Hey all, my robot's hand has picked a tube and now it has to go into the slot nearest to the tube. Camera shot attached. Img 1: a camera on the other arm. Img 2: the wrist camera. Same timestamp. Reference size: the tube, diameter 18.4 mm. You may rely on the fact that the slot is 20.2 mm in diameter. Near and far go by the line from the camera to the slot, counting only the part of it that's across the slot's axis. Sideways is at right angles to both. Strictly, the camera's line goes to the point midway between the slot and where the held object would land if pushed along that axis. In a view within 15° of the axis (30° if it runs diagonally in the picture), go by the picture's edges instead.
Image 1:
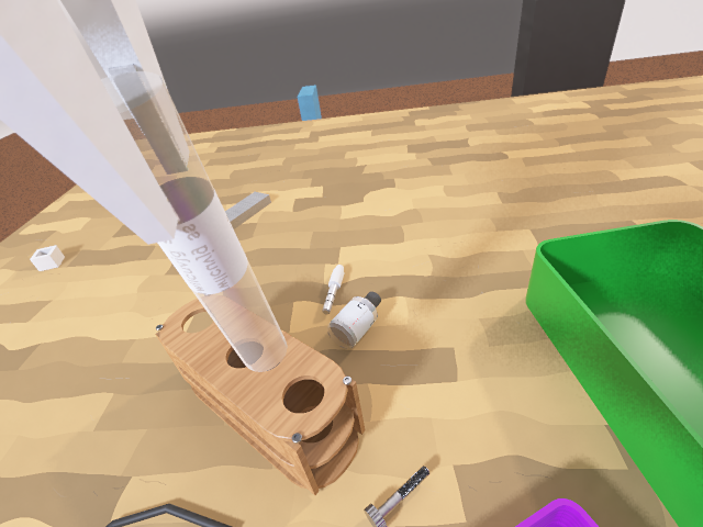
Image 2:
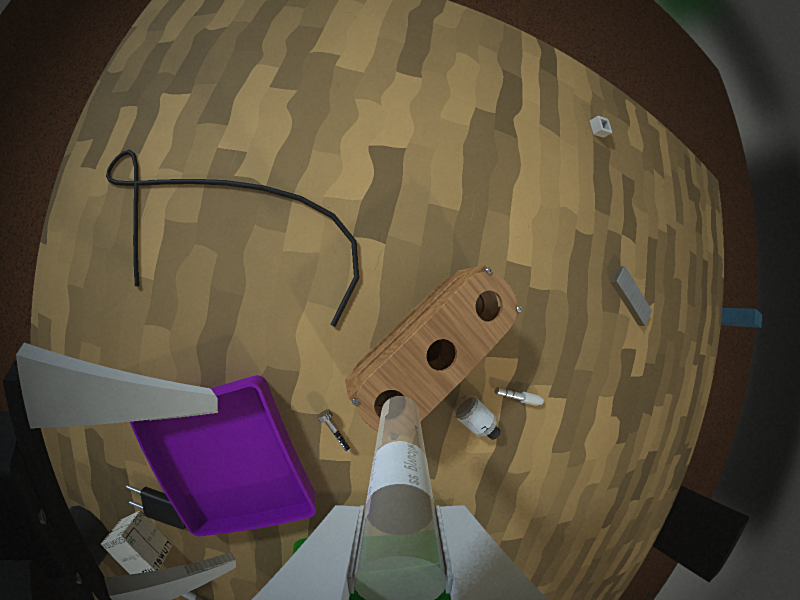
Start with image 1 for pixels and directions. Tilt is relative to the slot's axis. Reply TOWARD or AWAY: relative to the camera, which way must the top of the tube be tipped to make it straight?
AWAY
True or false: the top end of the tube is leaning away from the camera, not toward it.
False
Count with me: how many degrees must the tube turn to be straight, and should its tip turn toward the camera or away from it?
12 degrees, toward the camera.
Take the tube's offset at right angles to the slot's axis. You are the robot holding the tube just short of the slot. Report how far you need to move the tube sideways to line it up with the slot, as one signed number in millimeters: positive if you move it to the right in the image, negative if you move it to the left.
+8.8 mm
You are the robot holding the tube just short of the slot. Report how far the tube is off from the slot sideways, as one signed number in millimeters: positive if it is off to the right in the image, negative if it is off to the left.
-8.8 mm
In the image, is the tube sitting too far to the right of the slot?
No
